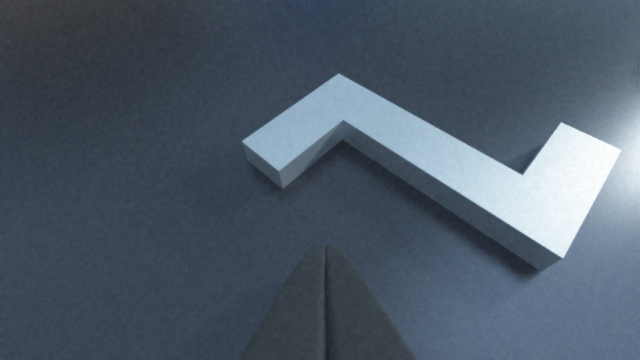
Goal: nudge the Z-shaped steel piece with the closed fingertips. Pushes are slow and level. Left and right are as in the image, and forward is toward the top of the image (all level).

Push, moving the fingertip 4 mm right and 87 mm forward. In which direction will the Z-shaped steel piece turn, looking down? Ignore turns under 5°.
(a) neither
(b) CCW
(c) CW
c
